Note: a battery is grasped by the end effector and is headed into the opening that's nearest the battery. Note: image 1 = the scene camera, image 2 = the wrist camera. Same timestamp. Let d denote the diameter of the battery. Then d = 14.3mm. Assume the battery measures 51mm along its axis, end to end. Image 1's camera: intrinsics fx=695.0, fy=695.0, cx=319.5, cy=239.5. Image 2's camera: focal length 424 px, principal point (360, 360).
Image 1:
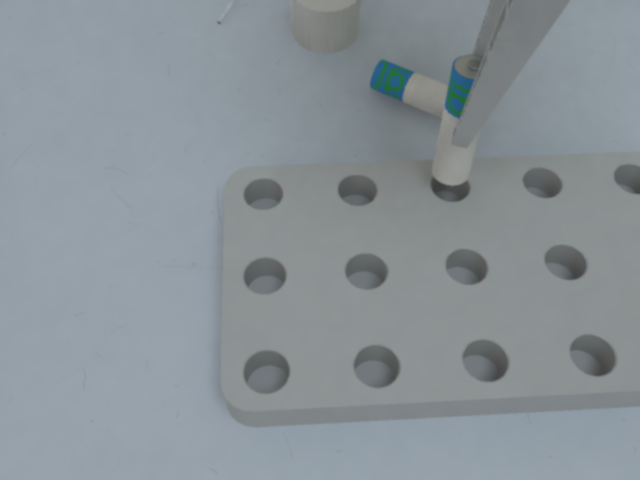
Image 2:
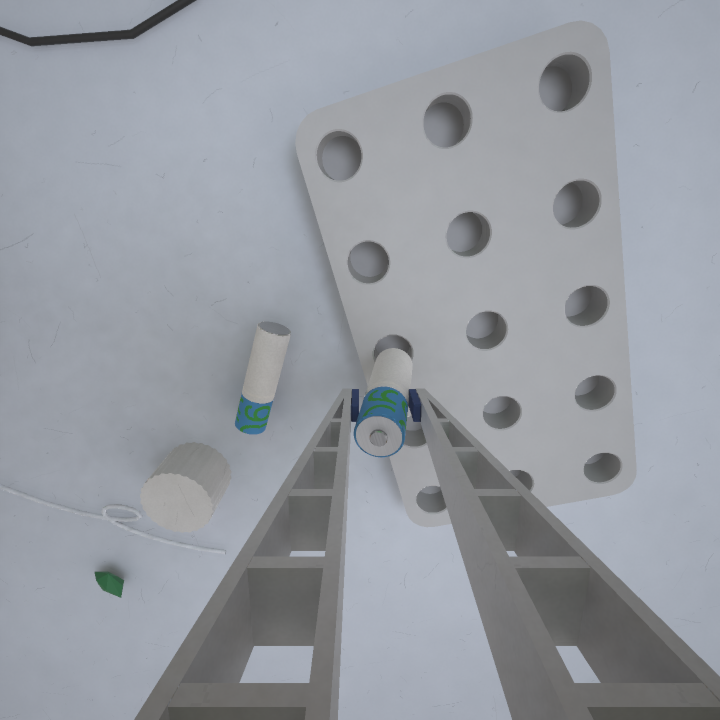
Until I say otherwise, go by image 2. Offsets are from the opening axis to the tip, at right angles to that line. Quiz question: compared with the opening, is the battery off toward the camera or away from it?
Away from it

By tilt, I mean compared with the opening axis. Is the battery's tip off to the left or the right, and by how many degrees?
The right, 6°

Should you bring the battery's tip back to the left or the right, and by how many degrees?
The left, 6°
